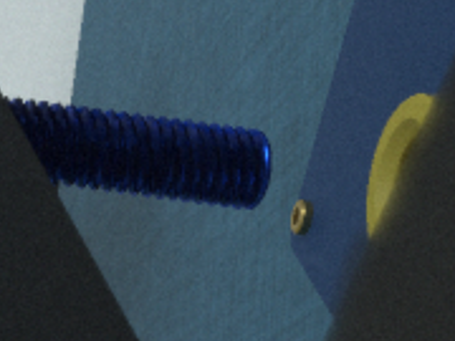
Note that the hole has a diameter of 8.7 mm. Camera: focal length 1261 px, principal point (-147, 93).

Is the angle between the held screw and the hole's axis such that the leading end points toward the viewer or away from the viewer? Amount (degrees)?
Away, 8 degrees
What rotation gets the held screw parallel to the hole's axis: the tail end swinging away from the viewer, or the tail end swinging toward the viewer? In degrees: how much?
Away, 8 degrees
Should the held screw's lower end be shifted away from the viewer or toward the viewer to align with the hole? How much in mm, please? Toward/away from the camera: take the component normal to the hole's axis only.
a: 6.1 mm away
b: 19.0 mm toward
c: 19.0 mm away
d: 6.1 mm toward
d
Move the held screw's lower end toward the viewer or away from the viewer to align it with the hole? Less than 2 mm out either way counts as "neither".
Toward
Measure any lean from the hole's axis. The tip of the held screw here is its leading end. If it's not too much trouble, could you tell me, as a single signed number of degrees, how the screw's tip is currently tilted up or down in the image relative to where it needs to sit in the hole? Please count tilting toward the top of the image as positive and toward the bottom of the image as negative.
+3°
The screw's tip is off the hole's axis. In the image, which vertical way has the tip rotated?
Up
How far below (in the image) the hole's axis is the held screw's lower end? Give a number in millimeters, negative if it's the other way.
1.7
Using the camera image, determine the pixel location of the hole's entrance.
(399, 178)
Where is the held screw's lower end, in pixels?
(255, 170)
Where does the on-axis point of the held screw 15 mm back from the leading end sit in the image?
(102, 150)
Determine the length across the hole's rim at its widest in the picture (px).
96 px
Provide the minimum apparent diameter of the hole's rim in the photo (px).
37 px
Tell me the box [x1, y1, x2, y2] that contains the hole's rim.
[380, 131, 420, 226]
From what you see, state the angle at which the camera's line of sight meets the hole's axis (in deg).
69 degrees
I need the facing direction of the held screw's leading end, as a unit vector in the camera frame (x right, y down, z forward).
[0.99, 0.13, 0.09]
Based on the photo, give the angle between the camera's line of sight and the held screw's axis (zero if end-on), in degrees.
67 degrees
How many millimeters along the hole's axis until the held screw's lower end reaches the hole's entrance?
11.1 mm
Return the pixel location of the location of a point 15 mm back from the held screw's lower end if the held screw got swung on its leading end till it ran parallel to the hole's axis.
(99, 140)
